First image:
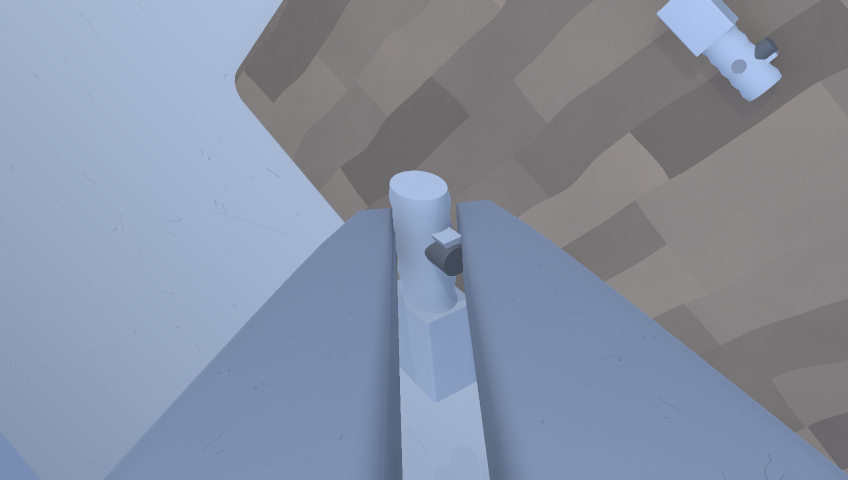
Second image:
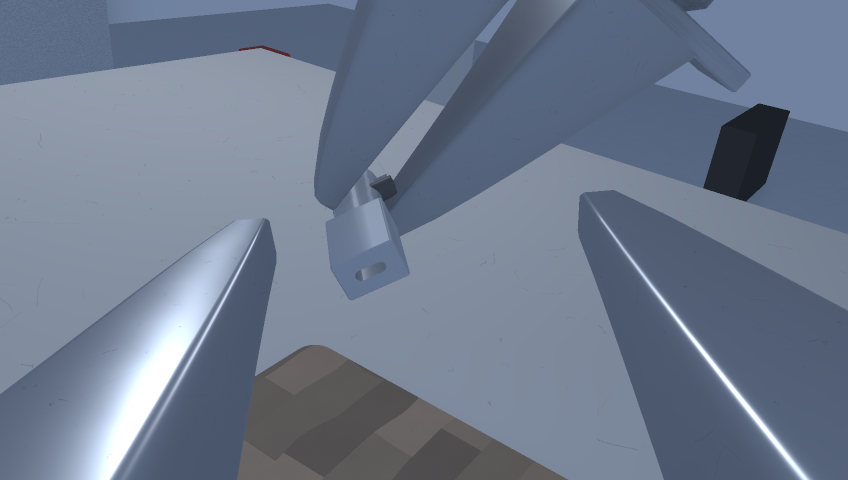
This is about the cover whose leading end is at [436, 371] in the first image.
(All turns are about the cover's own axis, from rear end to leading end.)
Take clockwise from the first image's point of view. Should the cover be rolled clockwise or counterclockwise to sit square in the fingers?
Clockwise

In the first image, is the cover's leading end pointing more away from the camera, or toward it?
Away
